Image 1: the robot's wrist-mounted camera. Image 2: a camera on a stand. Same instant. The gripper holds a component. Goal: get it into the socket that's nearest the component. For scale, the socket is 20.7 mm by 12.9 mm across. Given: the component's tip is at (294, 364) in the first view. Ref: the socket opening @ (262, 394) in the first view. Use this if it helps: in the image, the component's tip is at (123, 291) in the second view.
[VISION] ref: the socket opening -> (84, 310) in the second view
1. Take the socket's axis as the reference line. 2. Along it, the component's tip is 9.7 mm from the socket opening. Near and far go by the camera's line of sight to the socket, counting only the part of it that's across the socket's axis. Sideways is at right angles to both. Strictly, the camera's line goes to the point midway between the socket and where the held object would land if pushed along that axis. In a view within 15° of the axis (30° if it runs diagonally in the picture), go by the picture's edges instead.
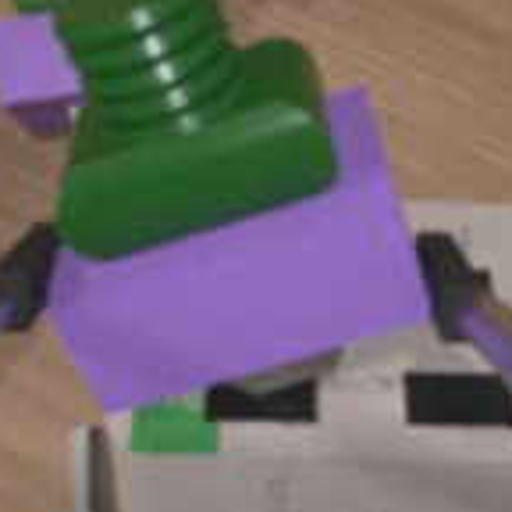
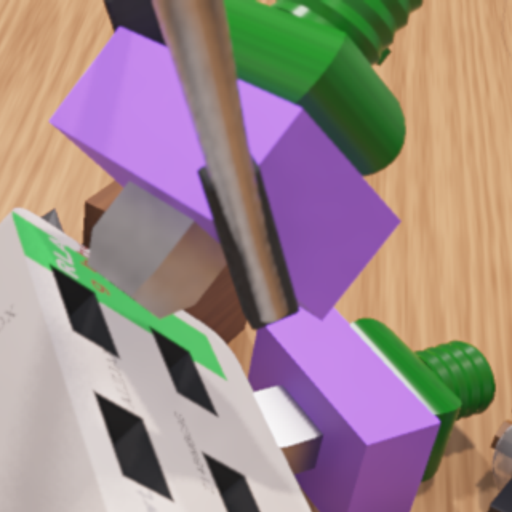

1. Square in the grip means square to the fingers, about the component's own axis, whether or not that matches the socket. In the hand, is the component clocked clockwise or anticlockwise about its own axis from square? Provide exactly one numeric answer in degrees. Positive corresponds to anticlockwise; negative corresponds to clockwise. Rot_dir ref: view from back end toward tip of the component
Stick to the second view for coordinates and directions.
5

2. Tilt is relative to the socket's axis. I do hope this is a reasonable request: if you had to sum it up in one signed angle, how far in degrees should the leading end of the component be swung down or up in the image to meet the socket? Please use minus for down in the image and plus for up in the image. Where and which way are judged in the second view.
+8°

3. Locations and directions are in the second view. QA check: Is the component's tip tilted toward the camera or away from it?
The tip is tilted 19° toward the camera.

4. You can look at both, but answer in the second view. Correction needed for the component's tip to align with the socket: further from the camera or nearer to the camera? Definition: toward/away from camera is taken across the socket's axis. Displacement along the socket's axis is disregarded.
Further

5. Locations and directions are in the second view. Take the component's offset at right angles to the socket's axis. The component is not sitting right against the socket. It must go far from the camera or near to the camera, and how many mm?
Far from the camera, by 5 mm.

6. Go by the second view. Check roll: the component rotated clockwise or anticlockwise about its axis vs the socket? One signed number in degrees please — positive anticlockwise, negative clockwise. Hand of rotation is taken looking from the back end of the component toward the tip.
6

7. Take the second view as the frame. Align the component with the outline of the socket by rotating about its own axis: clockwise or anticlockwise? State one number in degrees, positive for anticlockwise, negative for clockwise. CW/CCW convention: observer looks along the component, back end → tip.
-6
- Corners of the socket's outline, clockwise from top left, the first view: (207, 366), (318, 368), (319, 424), (202, 421)
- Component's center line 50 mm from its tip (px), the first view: (188, 129)
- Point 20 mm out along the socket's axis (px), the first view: (263, 318)
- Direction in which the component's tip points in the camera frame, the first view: [0.31, 0.75, 0.59]
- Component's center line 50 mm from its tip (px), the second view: (295, 68)
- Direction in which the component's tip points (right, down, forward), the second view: [-0.61, 0.79, 0.10]
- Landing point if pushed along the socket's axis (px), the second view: (86, 326)
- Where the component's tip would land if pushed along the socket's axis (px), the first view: (292, 399)

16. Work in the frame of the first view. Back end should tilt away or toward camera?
toward

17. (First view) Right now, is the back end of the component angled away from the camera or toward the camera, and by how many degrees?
Away from the camera, 5 degrees
